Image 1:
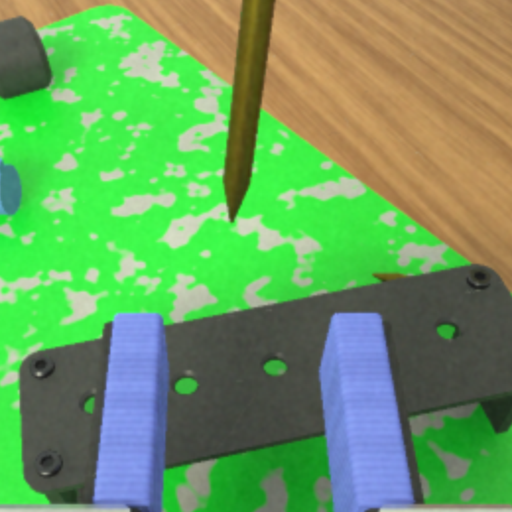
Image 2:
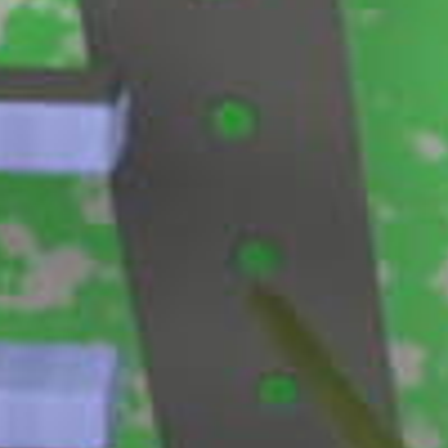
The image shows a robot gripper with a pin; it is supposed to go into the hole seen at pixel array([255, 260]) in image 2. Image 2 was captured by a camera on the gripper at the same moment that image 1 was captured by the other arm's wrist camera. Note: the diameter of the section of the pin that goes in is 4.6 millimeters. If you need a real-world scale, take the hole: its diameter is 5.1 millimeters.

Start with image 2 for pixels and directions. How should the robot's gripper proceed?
Tilt the pin's rear end 18° left and 11° up in the image, pivoting on its tip. Move the pin 8 mm down in the image. Then slide it straight in.
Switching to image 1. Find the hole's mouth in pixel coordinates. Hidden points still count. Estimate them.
(275, 364)
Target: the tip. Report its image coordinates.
(231, 222)
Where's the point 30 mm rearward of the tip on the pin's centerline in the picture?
(256, 19)
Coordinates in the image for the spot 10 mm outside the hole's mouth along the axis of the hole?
(276, 336)
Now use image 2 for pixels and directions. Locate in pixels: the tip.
(249, 284)
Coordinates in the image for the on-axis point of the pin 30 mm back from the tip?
(347, 412)
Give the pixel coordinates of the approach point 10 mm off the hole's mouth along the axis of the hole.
(254, 279)
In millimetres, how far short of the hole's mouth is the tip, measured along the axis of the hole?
42 mm
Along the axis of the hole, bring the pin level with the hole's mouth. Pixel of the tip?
(251, 204)
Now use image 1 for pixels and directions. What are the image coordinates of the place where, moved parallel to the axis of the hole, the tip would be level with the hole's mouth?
(238, 368)
